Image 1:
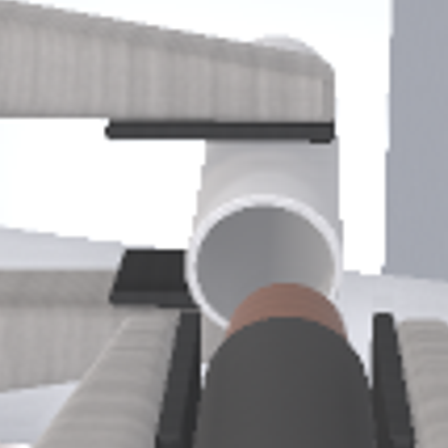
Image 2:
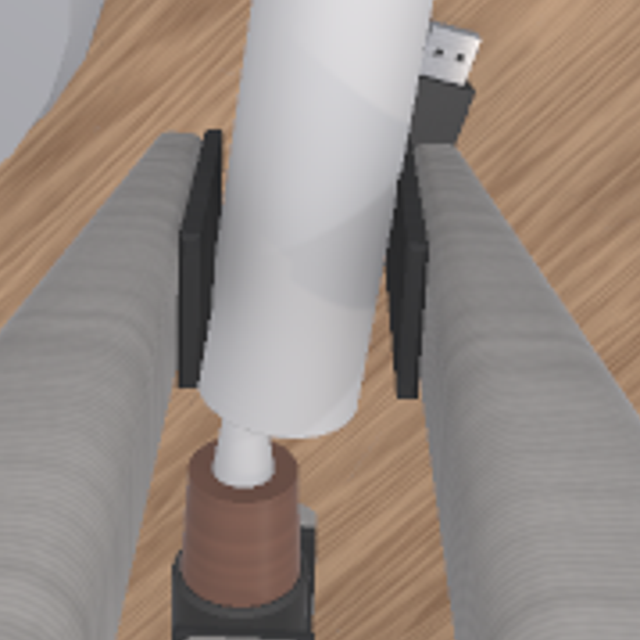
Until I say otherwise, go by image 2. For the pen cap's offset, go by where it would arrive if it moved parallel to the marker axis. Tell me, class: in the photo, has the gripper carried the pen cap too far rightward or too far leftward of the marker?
It has carried it too far rightward.

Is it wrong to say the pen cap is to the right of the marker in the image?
No

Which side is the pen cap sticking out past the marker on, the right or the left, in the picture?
right

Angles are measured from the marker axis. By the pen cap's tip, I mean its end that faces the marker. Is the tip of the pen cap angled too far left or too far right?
Too far left

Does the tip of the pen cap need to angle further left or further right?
Further right

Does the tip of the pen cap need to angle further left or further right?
Further right

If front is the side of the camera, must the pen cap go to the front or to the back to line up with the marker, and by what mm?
To the back, 2.4 mm.

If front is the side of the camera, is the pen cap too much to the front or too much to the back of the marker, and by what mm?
Too much to the front, 2.4 mm.
